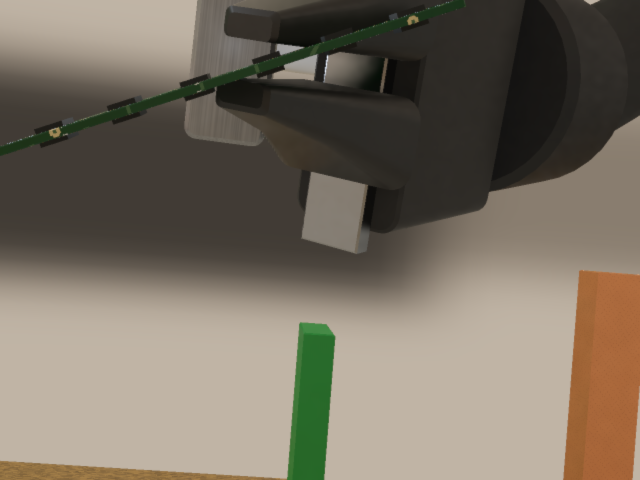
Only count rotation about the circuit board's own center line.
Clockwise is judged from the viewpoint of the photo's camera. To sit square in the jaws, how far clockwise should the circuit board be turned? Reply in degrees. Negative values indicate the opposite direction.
25.6

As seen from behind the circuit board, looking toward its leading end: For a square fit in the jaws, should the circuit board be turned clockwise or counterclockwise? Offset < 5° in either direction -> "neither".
Counterclockwise

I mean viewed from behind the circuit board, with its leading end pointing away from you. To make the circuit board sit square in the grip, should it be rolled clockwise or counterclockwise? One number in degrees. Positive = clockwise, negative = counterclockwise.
-25.6
